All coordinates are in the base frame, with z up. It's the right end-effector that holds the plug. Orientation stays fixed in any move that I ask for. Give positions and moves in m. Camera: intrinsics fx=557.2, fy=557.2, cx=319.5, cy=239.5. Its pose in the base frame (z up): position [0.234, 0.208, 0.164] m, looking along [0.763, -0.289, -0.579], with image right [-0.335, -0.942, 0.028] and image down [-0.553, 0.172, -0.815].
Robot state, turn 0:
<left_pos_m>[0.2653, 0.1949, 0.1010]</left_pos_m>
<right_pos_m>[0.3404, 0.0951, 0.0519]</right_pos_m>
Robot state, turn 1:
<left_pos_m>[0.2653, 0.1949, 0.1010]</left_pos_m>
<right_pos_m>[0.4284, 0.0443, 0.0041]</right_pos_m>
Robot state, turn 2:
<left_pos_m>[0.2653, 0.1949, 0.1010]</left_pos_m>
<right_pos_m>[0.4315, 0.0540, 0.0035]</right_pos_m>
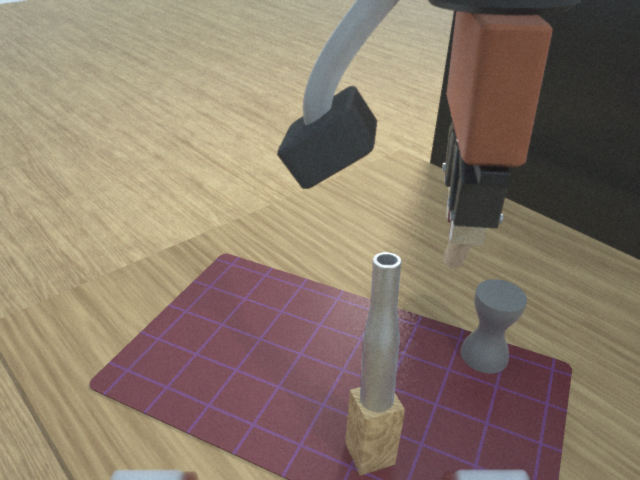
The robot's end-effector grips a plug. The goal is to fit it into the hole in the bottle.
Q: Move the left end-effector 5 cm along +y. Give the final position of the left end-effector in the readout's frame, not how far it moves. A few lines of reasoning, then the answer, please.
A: Now at [0.2653, 0.1949, 0.1010]
Move by [0.0000, 0.0500, 0.0000]
x: 0.2653 + 0.0000 = 0.2653
y: 0.1949 + 0.0500 = 0.2449
z: 0.1010 + 0.0000 = 0.1010
Answer: [0.2653, 0.2449, 0.1010]
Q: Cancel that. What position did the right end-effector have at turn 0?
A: [0.3404, 0.0951, 0.0519]
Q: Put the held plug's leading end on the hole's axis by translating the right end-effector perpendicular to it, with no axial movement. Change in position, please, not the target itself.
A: [0.0316, 0.0228, -0.0026]
